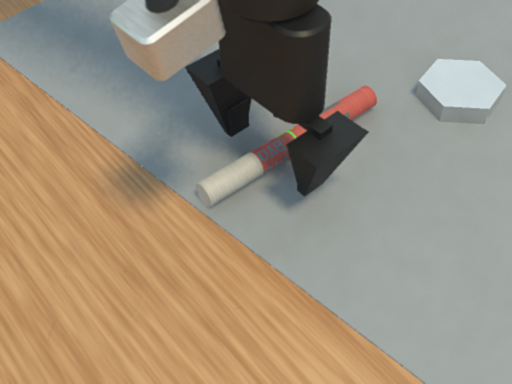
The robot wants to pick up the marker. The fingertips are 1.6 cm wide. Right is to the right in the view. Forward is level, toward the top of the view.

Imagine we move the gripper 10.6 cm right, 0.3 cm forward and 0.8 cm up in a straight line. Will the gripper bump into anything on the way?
Yes
